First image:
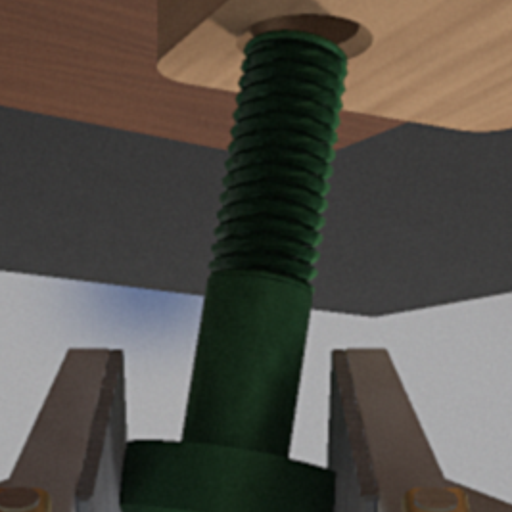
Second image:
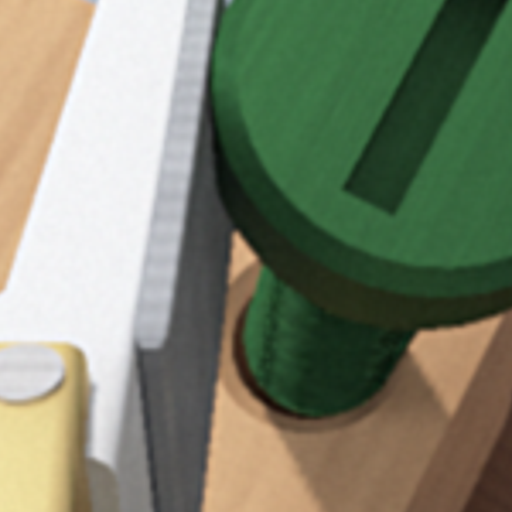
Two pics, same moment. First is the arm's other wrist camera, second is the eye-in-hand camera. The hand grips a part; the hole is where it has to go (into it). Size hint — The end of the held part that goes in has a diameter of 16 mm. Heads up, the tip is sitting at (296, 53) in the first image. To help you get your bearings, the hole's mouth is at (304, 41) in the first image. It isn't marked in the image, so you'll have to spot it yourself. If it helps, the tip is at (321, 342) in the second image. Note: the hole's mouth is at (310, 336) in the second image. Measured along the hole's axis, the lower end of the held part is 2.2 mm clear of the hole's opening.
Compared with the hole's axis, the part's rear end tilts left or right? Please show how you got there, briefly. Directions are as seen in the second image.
Tip at (321, 342)
50 mm back along its center line: (390, 180)
If it were straight, that would be at (292, 137)
The difference has a component of 90.3 px right
At about 12.74 px/mm, that's 90.3 / 12.74 = 7.1 mm
Its rear end leans asin(7.1 / 50) = 8° that way, so its tip points left
Final answer: Right
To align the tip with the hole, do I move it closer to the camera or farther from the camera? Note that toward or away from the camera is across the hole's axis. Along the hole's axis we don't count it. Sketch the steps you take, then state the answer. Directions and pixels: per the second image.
The second image: tip at (321, 342), hole at (310, 336)
The first image: tip at (296, 53), hole at (304, 41)
Let g be the gap along the axis, d the offset away from the second image's camera, and s the offset to the right in the second image
s ≈ 1.0 mm
In the second image it looks -0.7 mm out along the axis: 0.33 g + 0.94 d - 0.01 s = -0.7
In the first image it looks 1.5 mm out along the axis: 0.93 g + 0.37 d + 0.03 s = 1.5
Solving: g = 2.2 mm, d = -1.5 mm
Final answer: Farther
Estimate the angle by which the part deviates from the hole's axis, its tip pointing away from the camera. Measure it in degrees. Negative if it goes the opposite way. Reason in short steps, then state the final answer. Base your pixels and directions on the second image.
Tip at (321, 342)
50 mm back along its center line: (390, 180)
If it were straight, that would be at (292, 137)
The difference has a component of 53.3 px closer to the camera
At about 11.64 px/mm, that's 53.3 / 11.64 = 4.6 mm
Its rear end leans asin(4.6 / 50) = 5° that way, so its tip points farther from the camera
Final answer: 5
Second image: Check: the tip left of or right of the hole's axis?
Right
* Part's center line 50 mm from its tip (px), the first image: (245, 381)
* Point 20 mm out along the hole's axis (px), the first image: (304, 173)
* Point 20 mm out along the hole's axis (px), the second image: (300, 266)
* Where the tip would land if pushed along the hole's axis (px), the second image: (322, 349)
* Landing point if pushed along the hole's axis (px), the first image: (296, 38)
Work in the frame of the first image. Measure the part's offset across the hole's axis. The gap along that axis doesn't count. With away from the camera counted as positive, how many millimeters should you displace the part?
1.5 mm
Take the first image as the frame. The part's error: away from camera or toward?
Toward the camera.
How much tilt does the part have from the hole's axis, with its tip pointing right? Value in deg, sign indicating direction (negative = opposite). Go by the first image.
9
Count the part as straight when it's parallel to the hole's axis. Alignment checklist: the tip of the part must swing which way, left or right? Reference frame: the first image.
left
